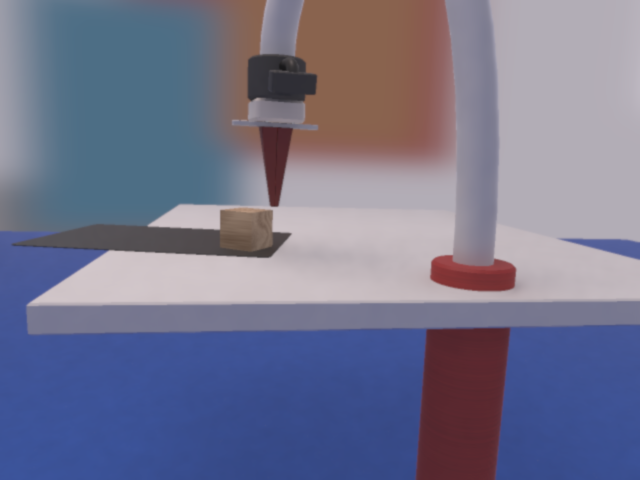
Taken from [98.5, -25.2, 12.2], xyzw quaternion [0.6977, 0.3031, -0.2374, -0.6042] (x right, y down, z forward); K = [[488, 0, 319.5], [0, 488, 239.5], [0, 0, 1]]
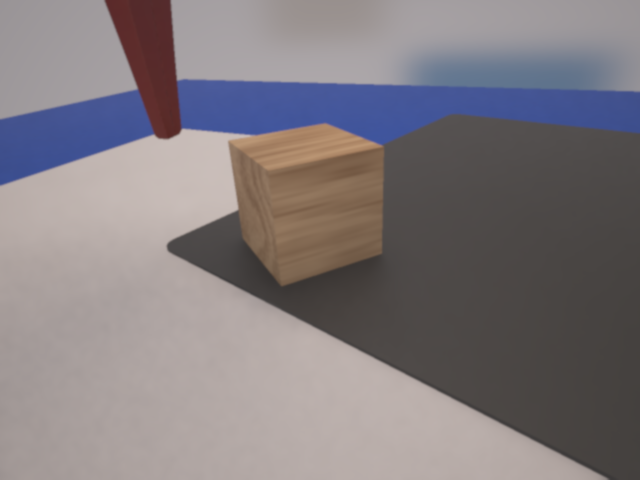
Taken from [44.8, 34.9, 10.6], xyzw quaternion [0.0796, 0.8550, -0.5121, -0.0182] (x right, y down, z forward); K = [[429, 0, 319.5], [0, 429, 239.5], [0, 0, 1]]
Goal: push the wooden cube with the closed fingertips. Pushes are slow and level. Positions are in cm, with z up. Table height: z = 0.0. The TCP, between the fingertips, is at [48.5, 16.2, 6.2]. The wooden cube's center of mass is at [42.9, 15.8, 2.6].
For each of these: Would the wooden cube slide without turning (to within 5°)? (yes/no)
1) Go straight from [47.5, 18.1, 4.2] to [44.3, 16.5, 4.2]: yes
